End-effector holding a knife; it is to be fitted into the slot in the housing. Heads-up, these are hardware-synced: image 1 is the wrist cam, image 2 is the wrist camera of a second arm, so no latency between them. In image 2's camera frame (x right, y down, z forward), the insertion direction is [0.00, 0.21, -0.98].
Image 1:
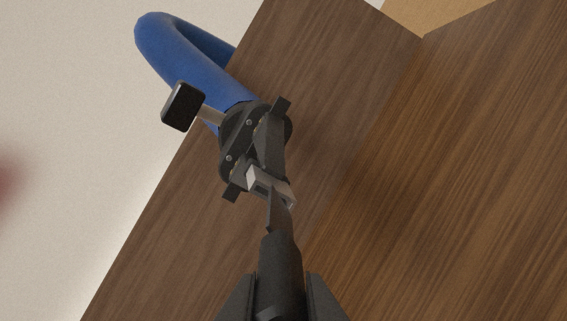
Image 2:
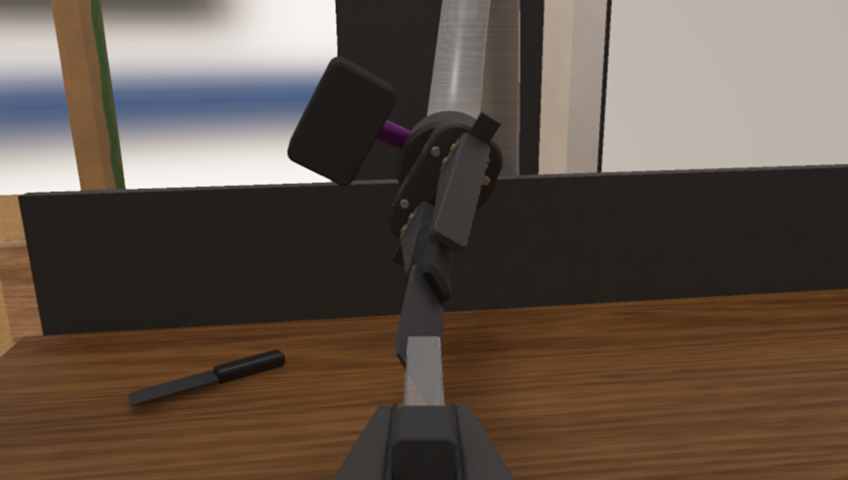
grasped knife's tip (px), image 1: (280, 199)
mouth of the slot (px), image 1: (273, 196)
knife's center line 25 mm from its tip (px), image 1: (280, 215)
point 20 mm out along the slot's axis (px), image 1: (277, 208)
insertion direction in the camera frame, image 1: [-0.12, -0.20, 0.97]
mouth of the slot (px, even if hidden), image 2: (424, 387)
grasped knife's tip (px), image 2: (414, 381)
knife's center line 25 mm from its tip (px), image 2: (421, 337)
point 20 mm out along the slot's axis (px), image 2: (424, 355)
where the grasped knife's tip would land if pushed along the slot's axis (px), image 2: (414, 395)
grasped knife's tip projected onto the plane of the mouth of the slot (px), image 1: (278, 194)
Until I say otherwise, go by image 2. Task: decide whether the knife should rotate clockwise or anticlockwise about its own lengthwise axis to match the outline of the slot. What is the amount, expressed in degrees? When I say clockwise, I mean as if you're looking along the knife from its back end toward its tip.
29° anticlockwise
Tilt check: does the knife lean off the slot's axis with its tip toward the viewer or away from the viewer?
away
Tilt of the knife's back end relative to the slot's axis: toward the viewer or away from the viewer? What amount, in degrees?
6° toward
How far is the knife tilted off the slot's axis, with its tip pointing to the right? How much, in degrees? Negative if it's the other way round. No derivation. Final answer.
-3
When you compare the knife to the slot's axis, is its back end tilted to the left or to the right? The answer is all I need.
right
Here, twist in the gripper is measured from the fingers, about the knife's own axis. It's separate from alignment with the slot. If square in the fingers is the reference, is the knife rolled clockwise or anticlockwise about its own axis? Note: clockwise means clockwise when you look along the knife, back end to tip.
anticlockwise
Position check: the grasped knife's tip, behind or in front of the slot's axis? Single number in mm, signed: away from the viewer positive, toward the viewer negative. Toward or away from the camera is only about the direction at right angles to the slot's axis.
2
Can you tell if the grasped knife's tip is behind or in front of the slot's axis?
behind
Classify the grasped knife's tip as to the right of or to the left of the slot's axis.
left
